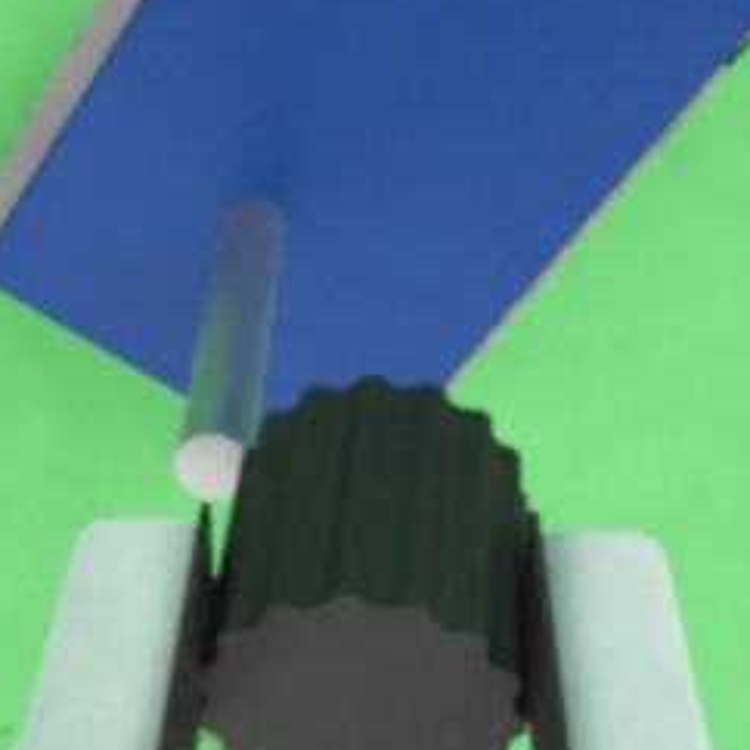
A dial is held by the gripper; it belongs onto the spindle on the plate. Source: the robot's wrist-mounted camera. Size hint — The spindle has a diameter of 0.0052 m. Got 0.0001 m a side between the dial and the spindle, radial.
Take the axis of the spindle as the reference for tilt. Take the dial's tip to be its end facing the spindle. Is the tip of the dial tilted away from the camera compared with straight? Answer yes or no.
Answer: no

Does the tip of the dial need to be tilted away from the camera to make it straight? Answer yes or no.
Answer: yes

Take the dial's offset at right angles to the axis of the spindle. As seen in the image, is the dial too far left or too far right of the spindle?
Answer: Too far right

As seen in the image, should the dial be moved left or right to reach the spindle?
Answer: Left

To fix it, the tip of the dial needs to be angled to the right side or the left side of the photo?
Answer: It needs to be angled to the left side.

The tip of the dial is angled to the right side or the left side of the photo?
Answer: It is angled to the right side.

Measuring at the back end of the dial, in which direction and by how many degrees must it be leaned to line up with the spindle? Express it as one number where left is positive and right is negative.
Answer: -3°
